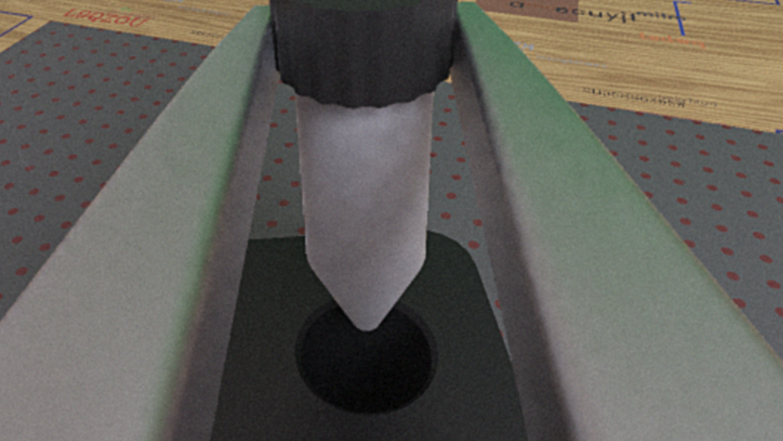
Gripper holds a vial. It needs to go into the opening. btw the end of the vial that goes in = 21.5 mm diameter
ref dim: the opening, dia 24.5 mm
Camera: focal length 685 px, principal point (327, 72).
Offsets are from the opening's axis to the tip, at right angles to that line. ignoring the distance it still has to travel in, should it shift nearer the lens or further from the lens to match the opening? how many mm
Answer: nearer the lens, 7 mm
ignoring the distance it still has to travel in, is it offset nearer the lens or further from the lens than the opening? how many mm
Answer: further from the lens, 7 mm
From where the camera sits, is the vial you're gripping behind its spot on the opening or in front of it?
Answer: Behind
